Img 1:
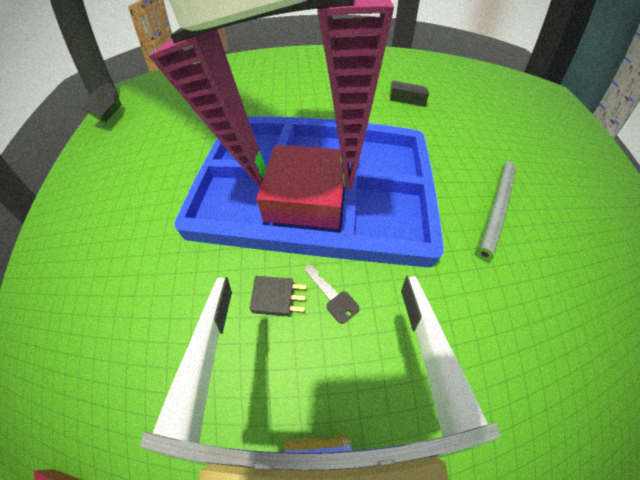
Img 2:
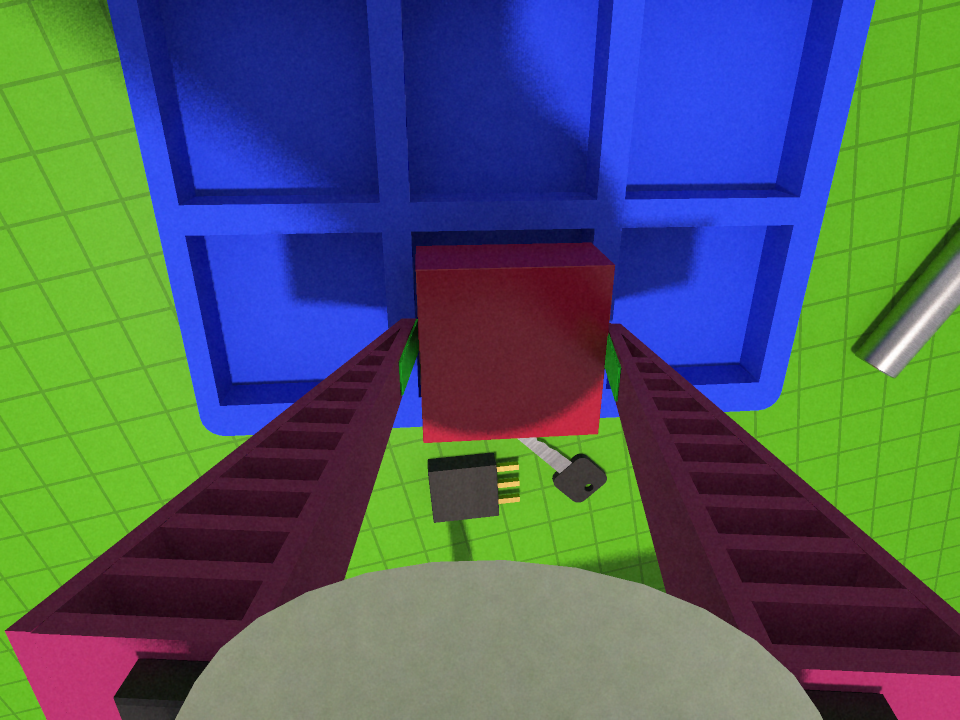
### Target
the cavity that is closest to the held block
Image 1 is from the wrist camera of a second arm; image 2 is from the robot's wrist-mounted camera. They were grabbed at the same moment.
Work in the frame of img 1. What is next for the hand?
Move the held block 1.4 mm farther from the camera. Then slide it straight in.
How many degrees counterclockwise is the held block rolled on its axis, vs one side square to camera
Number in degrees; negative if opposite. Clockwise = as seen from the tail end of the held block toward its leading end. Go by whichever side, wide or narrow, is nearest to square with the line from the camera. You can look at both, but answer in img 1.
-11.5
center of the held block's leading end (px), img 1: [305, 195]
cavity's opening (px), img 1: [306, 197]
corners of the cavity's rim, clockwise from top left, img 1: [278, 169], [346, 174], [341, 233], [261, 225]
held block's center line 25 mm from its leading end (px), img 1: [304, 172]
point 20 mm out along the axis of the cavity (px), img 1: [305, 180]
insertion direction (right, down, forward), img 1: [0.00, 0.51, 0.86]
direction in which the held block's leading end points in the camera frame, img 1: [0.00, 0.51, 0.86]
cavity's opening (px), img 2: [502, 316]
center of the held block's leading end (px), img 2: [503, 326]
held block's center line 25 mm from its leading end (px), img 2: [514, 358]
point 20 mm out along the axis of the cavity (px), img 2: [511, 340]
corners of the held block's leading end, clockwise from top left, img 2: [415, 245], [591, 242], [578, 395], [422, 402]
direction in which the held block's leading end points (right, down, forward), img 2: [-0.10, -0.42, 0.90]
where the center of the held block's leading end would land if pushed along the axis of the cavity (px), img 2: [501, 321]
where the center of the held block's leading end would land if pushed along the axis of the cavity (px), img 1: [305, 199]
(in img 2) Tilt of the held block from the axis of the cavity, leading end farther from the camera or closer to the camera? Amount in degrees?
closer, 0.3°
